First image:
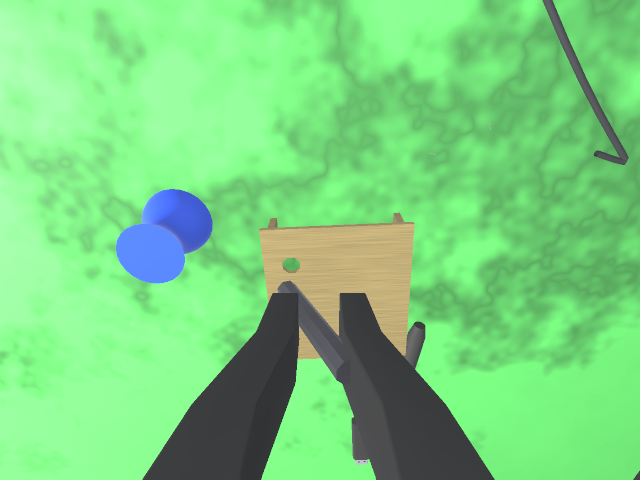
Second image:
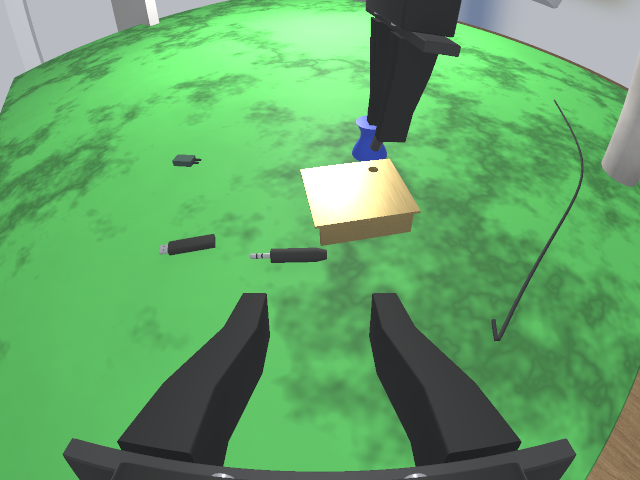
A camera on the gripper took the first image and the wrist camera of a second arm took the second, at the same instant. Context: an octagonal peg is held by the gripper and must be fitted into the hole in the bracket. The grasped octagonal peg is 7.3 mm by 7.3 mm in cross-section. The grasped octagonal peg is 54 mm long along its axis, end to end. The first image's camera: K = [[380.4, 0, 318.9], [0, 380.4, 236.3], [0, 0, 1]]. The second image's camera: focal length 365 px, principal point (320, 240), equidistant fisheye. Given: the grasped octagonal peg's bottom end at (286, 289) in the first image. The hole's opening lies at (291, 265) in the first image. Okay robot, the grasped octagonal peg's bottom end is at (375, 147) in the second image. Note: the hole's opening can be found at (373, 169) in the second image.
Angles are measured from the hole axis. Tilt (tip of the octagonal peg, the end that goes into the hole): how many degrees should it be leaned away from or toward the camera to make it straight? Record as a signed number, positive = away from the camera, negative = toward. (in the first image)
-12°
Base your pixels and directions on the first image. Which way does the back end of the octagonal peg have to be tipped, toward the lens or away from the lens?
Away from the lens
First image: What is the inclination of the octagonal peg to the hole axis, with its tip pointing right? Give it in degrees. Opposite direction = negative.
-21
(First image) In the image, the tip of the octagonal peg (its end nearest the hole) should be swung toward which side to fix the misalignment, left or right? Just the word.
right
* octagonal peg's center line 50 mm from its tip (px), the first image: (342, 363)
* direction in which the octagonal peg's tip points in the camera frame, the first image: [-0.38, -0.28, 0.88]
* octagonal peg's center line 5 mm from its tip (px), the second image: (376, 143)
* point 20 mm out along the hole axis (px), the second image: (374, 147)
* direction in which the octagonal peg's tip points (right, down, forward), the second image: [-0.15, 0.38, 0.91]
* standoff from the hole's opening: 19.4 mm
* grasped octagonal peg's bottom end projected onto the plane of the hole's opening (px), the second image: (373, 169)
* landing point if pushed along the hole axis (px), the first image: (290, 264)
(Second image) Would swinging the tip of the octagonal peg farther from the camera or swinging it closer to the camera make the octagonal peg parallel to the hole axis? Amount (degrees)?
closer, 20°
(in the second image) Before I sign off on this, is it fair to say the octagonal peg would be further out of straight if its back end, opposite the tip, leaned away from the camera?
No
